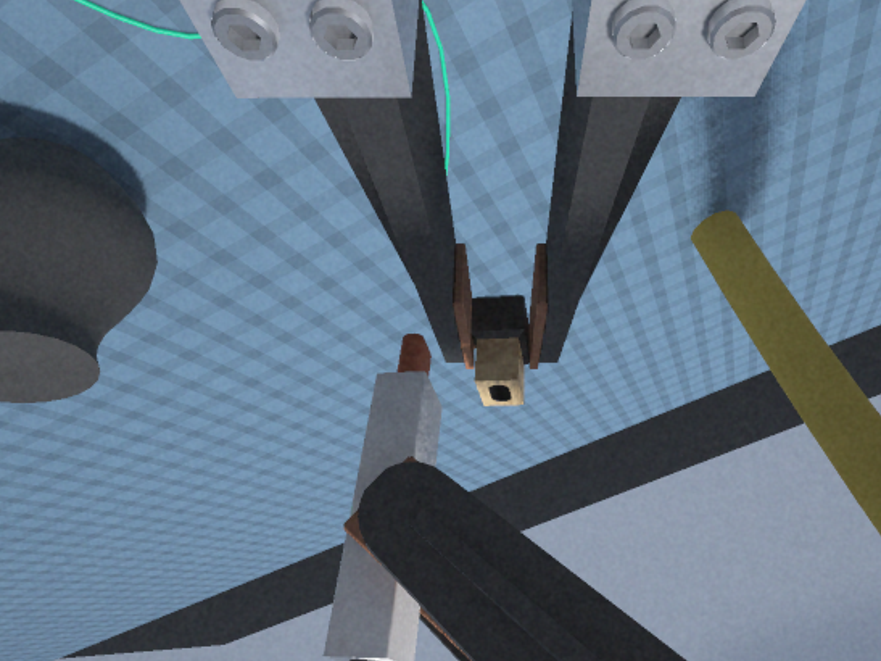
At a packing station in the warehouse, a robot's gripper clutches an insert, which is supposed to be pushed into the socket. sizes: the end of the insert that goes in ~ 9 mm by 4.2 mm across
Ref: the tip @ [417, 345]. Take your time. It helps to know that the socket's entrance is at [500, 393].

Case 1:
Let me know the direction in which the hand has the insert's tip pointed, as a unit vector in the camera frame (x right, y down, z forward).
[0.04, -0.83, 0.56]

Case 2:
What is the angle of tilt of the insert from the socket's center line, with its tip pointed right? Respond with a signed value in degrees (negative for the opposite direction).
+1.4

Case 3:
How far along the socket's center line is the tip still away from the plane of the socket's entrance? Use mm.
3.7 mm

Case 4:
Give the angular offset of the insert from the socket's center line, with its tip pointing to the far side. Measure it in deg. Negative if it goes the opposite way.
+5.6

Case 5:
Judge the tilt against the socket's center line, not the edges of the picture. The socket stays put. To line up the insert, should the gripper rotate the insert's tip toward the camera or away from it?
Rotate the tip 5.6° toward the camera.

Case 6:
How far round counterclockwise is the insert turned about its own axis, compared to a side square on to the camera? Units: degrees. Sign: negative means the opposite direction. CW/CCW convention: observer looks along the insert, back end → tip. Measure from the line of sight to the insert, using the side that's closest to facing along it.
+19.5

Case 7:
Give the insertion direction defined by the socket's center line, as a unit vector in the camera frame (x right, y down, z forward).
[0.03, -0.88, 0.47]

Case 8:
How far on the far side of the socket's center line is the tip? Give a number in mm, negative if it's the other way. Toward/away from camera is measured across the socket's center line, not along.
-29.1

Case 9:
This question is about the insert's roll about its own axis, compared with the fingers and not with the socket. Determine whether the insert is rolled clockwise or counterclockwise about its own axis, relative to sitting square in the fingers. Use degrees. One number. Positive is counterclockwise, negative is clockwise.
+15.8

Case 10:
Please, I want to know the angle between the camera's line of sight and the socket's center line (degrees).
66.1

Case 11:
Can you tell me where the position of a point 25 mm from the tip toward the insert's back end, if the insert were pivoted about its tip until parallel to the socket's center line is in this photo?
[404, 470]
